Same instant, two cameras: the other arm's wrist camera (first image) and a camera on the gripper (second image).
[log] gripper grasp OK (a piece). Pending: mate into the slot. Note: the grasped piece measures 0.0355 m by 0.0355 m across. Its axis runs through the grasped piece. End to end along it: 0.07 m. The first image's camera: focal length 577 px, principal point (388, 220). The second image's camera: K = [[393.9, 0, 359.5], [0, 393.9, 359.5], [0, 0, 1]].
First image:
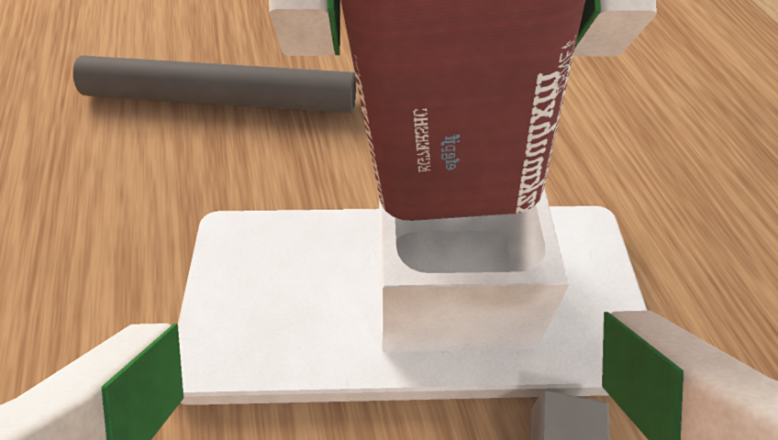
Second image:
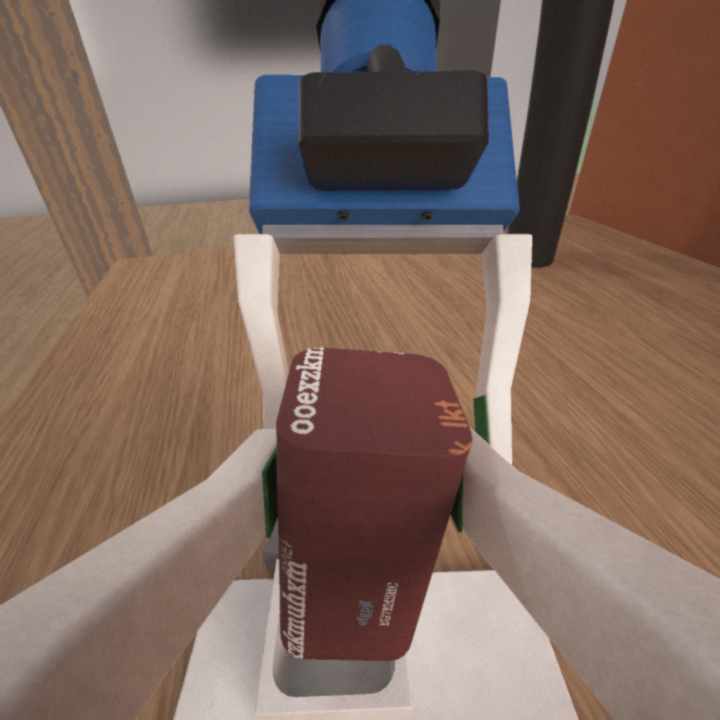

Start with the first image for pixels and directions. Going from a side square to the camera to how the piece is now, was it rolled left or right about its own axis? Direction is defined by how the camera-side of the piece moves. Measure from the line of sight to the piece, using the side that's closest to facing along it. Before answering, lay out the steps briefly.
Across its tip, its midline runs from (378, 158) to (535, 146)
Square to the camera, that would run from (378, 153) to (535, 151)
So it's rolled about 5° right
=> right

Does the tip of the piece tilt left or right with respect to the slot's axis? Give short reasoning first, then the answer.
Tip at (456, 152)
30 mm back along its center line: (456, 49)
If it were straight, that would be at (473, 39)
The difference has a component of 14.7 px left
At about 5.42 px/mm, that's 14.7 / 5.42 = 2.7 mm
Its top leans asin(2.7 / 30) = 5° that way, so its tip points right
=> right

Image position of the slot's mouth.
(466, 211)

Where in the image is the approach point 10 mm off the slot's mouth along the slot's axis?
(471, 186)

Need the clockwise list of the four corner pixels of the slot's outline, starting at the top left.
(392, 160), (525, 159), (551, 271), (397, 273)

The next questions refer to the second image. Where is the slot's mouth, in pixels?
(334, 623)

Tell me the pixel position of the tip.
(347, 590)

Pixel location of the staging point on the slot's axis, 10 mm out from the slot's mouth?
(333, 608)

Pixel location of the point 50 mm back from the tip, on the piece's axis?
(363, 464)

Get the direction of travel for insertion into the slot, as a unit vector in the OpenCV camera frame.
[0.02, 0.82, 0.57]

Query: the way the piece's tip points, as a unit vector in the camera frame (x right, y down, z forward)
[-0.09, 0.87, 0.49]

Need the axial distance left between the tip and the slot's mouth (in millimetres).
21.6 mm

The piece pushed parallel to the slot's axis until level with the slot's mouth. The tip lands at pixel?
(350, 623)

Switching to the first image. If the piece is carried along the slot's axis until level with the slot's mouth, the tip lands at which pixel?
(447, 211)
